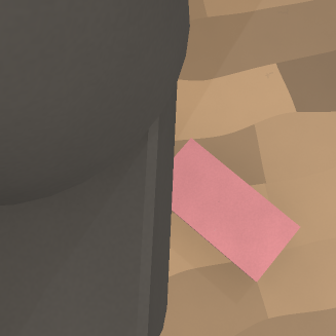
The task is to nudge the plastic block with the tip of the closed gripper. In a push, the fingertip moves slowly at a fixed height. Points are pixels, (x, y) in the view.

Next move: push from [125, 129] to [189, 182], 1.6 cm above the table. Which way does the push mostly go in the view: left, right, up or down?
right

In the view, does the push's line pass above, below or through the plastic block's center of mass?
Through it

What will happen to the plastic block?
It slides along with almost no turn.
